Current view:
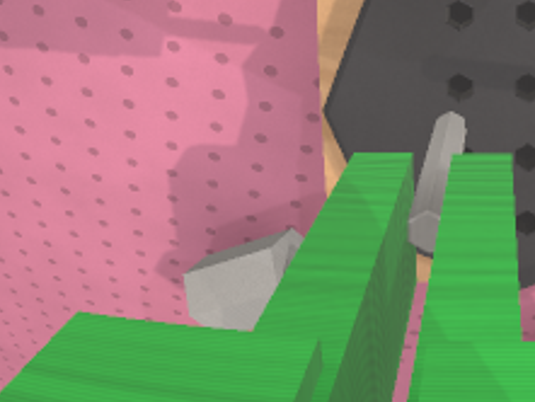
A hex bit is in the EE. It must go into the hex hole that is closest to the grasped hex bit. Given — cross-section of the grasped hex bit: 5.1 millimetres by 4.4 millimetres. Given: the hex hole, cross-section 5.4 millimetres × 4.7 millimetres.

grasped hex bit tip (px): (451, 125)
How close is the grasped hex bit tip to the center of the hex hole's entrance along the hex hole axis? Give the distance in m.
Unclear from nearly end-on: about 0.024 to 0.039 m. A side view would settle it.
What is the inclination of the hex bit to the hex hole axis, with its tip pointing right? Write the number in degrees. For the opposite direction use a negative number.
0
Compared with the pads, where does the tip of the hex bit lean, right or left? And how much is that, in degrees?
0 deg
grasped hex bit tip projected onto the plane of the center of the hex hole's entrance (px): (459, 87)
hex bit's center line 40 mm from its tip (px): (429, 229)
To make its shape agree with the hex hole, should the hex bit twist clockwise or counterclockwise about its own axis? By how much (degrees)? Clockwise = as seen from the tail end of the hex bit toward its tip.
0 deg
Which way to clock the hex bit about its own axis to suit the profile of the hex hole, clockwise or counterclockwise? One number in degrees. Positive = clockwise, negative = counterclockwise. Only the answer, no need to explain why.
0
